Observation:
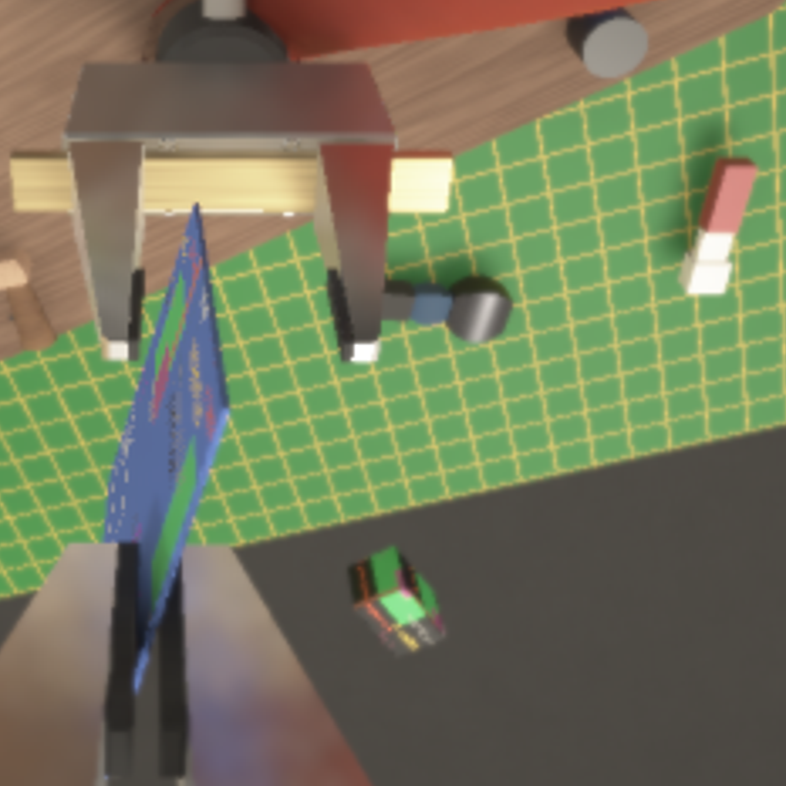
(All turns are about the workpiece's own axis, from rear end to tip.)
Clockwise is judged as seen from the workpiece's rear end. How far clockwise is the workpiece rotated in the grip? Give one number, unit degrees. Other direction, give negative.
+15
